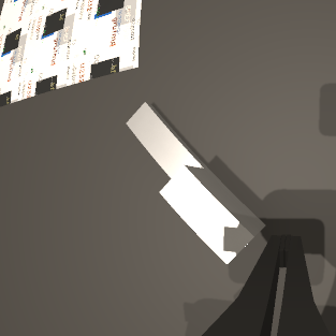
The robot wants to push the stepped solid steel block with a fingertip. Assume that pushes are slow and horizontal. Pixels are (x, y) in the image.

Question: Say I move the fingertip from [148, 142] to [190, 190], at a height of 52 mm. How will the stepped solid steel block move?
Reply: It slides along with almost no turn.
